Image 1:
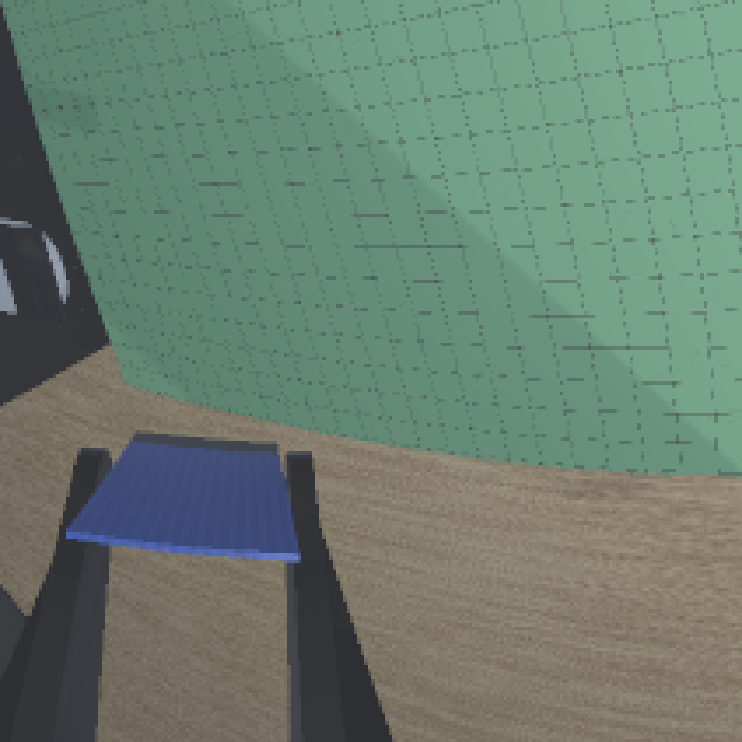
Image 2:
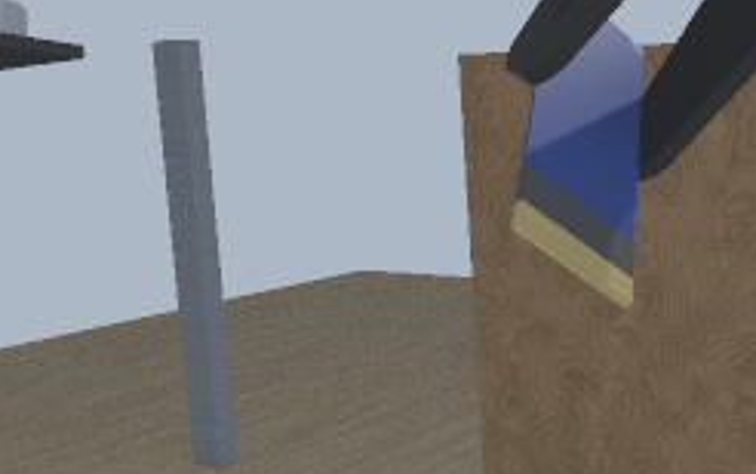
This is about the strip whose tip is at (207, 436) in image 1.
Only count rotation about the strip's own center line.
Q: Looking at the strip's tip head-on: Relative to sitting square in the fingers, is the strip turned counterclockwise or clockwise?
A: Counterclockwise

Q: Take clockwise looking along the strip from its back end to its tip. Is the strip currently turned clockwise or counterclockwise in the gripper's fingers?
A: Clockwise

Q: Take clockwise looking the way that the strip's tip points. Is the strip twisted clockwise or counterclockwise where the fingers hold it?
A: Clockwise
